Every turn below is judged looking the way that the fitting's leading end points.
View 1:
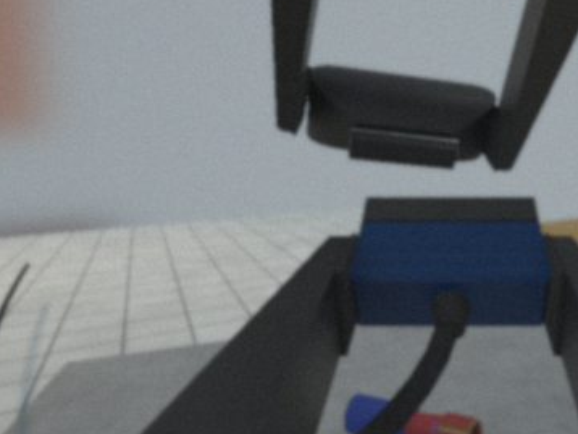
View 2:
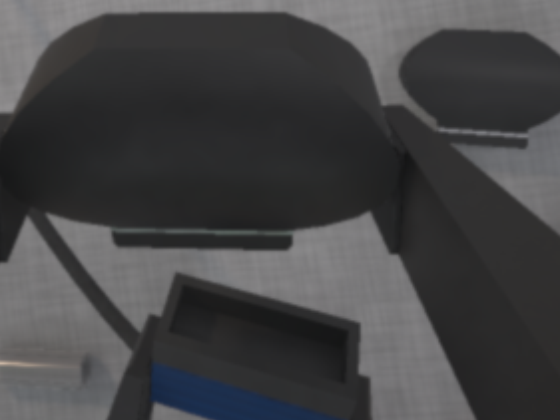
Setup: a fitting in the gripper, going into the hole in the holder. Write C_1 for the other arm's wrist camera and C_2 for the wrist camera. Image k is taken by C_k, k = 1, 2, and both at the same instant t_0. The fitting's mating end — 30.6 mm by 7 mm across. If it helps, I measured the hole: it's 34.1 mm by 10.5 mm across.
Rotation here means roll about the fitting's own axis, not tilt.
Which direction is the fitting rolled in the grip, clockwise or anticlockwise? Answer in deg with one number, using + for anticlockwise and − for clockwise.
-4
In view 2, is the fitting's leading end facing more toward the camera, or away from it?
away
